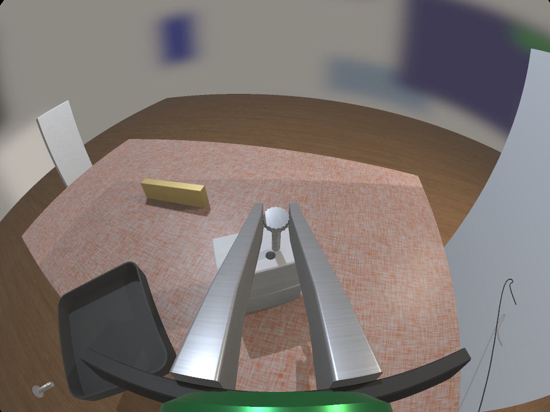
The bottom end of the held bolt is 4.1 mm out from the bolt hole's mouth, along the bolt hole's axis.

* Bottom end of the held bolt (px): (275, 247)
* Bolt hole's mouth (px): (270, 255)
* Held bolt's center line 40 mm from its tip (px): (276, 224)
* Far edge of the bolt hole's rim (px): (270, 251)
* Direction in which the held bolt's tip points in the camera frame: [0.00, 0.60, 0.80]
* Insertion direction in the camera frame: [0.00, 0.74, 0.67]
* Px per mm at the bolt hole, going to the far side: 0.9
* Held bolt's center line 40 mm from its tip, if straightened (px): (275, 216)
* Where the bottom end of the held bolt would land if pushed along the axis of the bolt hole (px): (275, 250)
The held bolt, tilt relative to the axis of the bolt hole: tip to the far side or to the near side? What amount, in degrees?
Far side, 11 degrees
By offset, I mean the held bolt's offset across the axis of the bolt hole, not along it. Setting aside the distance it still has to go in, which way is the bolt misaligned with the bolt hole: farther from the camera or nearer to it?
Farther
